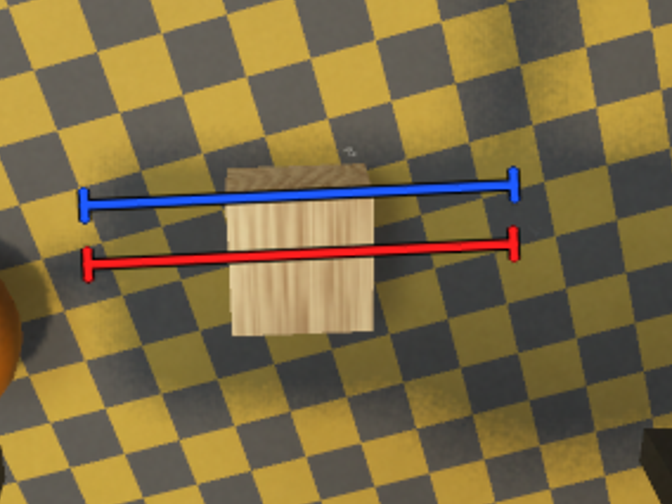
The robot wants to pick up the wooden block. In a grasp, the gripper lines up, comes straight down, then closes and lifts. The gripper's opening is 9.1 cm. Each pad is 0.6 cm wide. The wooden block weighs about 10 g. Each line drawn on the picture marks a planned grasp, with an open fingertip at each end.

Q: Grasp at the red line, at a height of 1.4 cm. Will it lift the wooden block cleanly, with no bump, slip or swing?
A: Yes.
